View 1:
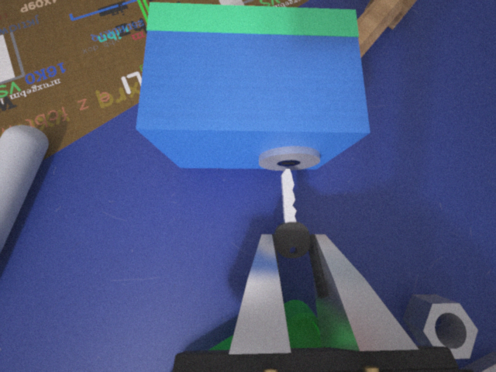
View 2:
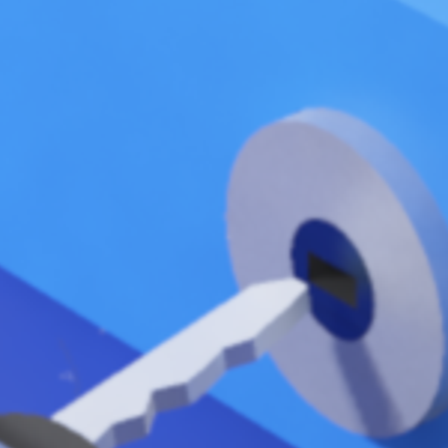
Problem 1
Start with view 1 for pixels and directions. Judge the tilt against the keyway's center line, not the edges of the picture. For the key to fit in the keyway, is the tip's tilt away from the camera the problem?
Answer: No
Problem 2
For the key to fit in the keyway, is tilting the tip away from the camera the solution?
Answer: Yes
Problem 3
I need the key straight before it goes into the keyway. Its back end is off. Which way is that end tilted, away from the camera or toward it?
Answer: Away from the camera.
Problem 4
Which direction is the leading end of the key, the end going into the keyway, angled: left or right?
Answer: left
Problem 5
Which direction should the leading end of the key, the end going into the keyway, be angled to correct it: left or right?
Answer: right
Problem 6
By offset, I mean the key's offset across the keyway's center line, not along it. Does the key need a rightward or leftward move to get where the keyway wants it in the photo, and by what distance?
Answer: Rightward, 0.9 mm
